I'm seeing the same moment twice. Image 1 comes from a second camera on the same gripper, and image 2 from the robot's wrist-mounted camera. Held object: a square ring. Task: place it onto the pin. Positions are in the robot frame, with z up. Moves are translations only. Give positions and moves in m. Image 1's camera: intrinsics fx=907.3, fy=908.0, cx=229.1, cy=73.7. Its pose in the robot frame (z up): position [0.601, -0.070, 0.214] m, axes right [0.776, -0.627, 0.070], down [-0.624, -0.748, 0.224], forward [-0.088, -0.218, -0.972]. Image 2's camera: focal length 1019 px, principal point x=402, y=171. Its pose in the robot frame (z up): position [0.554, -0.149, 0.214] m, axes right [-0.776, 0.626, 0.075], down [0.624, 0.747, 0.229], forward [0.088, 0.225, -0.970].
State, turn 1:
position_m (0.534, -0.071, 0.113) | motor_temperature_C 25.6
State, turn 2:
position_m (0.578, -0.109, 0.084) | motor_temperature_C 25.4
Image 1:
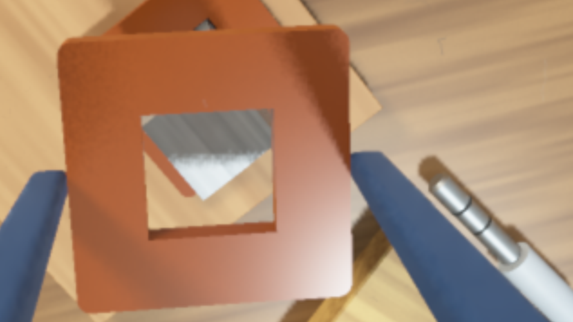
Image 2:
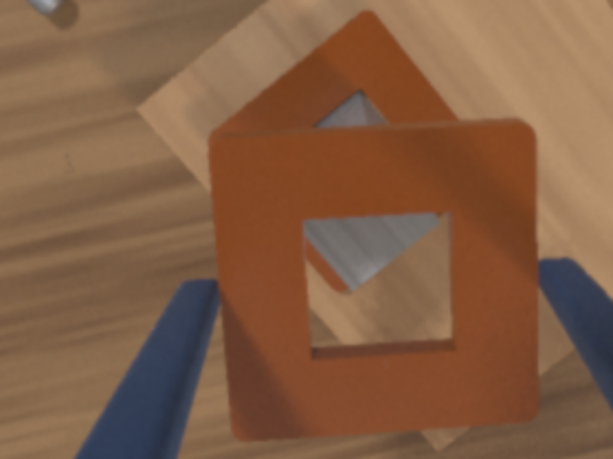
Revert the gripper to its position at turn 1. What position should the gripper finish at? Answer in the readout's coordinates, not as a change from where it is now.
(0.534, -0.071, 0.113)
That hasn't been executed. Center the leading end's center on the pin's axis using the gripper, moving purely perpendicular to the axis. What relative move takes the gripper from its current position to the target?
(0.000, -0.003, 0.000)
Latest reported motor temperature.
25.4 C
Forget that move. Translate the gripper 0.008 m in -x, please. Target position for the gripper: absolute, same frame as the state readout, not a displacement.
(0.570, -0.109, 0.084)
